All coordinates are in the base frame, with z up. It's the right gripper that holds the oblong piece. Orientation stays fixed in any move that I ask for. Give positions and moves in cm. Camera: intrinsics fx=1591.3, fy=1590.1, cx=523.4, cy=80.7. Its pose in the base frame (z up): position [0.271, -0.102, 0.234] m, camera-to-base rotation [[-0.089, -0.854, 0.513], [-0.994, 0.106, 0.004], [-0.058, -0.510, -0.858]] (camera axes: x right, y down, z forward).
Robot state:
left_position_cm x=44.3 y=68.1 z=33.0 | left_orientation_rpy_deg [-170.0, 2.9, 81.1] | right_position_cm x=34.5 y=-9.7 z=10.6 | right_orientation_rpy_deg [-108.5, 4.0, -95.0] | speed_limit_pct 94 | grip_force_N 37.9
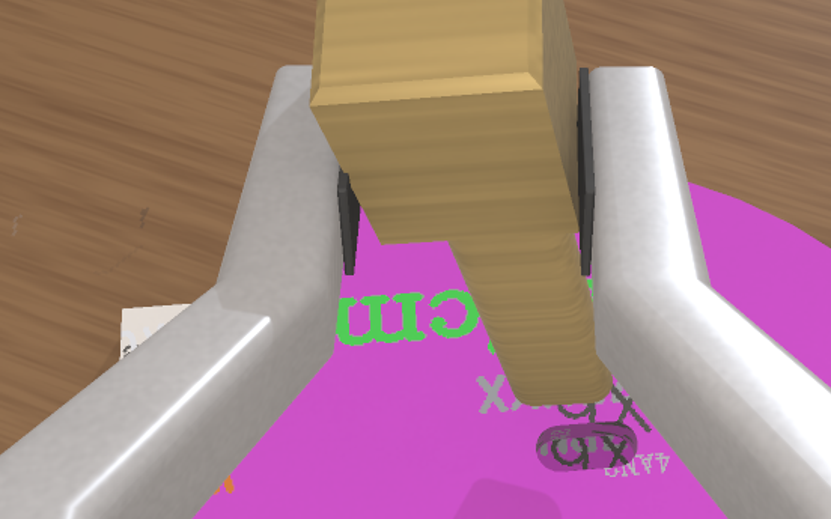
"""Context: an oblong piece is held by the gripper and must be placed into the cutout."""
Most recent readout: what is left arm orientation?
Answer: [-170.0, 2.9, 81.1]
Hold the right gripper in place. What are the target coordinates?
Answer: x=34.5 y=-9.7 z=10.6
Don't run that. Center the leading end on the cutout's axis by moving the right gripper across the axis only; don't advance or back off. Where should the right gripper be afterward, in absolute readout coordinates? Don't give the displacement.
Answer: x=33.9 y=-10.0 z=10.6
